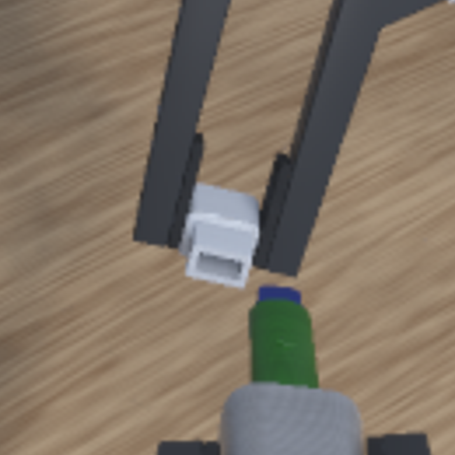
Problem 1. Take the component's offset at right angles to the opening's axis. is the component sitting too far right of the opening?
yes
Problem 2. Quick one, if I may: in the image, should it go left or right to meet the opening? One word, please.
left
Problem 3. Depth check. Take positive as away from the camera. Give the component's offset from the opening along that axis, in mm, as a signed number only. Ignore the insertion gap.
+5
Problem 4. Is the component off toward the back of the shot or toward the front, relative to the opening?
Toward the back
